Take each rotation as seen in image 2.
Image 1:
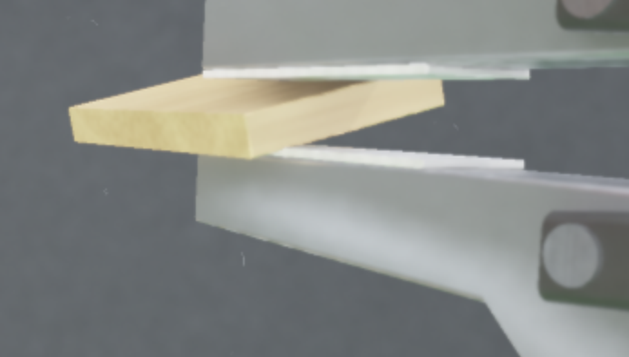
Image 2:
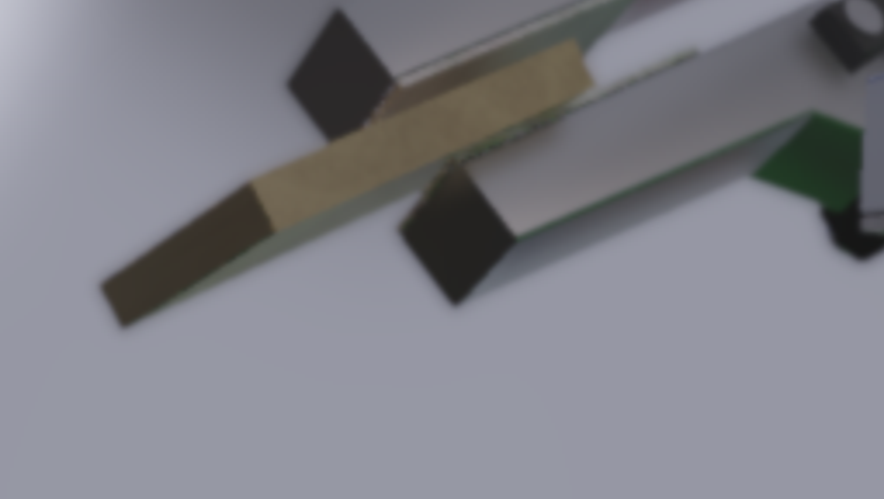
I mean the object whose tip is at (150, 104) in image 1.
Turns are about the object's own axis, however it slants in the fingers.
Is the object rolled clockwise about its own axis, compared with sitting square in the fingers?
yes
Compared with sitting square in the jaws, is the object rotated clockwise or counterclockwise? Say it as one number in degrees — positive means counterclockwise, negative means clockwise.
-14
